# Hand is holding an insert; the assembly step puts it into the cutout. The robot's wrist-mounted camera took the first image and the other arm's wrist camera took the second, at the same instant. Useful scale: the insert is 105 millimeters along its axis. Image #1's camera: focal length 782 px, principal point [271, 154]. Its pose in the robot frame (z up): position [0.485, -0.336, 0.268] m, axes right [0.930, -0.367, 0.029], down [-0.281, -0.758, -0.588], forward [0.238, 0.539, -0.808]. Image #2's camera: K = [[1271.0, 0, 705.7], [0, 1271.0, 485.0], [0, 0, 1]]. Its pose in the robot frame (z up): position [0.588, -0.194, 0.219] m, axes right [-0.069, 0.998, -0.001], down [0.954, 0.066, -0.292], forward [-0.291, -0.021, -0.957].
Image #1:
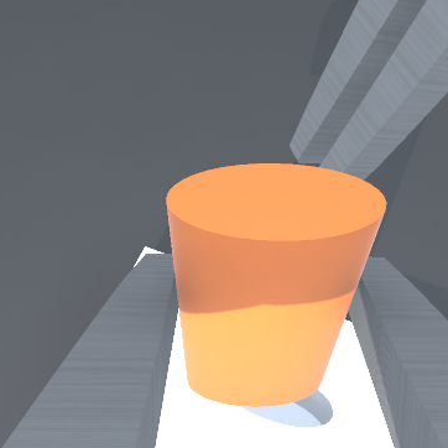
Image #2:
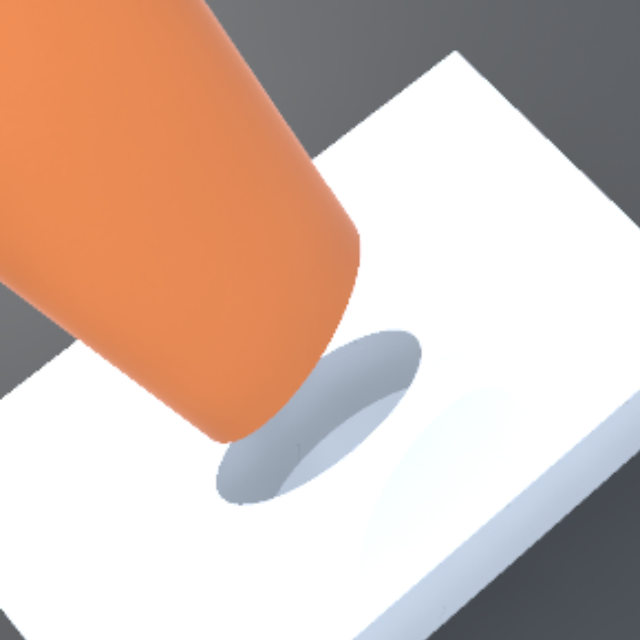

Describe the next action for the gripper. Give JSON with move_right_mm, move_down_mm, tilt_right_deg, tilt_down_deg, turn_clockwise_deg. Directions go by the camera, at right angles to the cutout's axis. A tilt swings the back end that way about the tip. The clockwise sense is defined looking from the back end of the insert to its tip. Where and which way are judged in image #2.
{"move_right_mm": 0.3, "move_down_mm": 6.5, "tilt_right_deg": 4, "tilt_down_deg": 0, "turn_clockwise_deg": 22}
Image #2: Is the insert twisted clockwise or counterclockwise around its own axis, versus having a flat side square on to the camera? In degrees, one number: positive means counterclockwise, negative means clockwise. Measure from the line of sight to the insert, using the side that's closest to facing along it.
22
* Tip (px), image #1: [254, 379]
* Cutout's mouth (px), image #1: [272, 392]
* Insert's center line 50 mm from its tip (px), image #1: [262, 315]
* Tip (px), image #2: [282, 327]
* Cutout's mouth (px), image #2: [320, 415]
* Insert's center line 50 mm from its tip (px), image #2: [107, 139]
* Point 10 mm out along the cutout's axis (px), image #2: [301, 392]
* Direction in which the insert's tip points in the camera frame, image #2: [0.06, 0.29, 0.95]
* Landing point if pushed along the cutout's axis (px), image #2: [322, 377]
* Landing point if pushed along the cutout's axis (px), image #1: [253, 402]
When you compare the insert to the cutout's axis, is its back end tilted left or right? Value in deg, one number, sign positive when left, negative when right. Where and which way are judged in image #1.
-2
